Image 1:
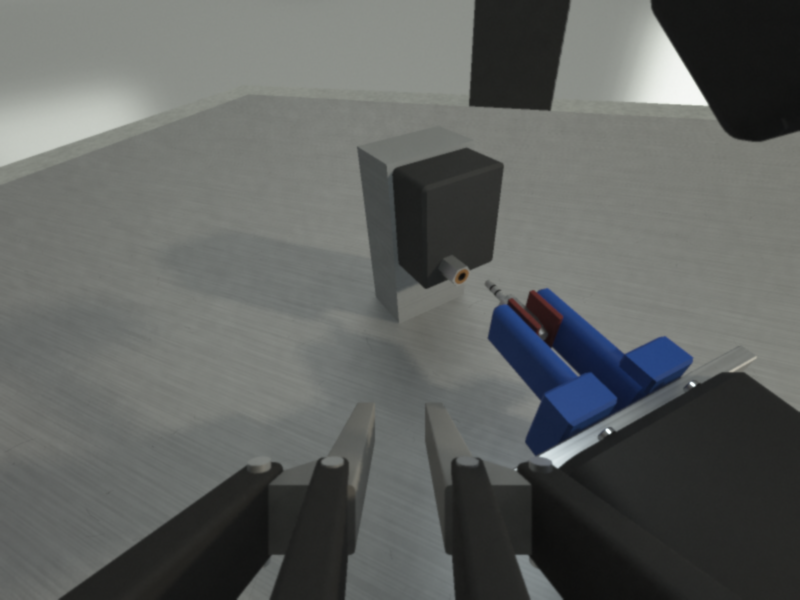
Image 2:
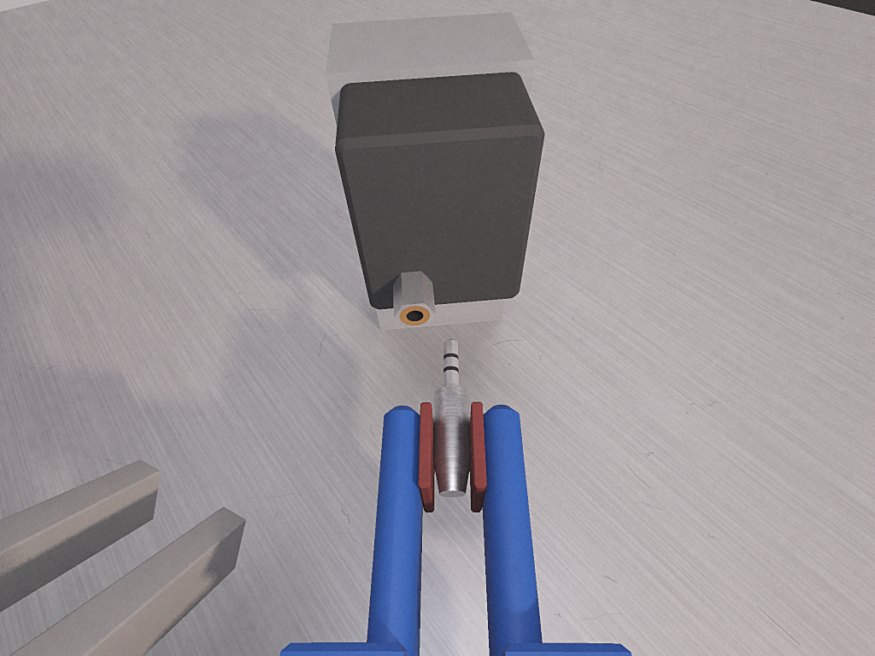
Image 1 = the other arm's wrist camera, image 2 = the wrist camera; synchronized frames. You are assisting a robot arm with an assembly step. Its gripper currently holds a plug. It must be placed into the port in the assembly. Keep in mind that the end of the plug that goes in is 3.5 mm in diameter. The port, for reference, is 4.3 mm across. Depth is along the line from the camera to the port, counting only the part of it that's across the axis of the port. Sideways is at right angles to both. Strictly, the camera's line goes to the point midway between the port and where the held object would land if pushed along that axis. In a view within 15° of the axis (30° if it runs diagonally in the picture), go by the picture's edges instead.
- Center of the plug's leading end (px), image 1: (487, 282)
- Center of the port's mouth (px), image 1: (461, 276)
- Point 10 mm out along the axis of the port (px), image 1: (476, 288)
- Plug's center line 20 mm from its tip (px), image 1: (515, 310)
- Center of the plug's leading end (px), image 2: (450, 341)
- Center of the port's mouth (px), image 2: (414, 315)
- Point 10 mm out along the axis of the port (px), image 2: (417, 348)
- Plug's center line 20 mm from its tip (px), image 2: (451, 419)
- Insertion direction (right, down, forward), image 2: [-0.09, -0.79, 0.60]
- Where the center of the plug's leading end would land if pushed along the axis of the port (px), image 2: (447, 317)
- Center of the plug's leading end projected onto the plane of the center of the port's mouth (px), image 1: (476, 273)

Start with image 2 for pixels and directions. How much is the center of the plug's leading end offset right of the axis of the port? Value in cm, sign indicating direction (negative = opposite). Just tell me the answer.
0.81

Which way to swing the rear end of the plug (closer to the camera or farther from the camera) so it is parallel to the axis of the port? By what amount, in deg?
3° closer

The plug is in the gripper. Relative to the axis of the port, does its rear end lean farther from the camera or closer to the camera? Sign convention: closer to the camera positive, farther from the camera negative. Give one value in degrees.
-3

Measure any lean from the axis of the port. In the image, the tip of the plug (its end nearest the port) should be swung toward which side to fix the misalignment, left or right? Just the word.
left

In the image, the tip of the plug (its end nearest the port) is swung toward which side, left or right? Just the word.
right

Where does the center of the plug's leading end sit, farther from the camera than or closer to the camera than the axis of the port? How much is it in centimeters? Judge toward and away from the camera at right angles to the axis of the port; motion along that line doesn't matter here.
0.20 cm farther
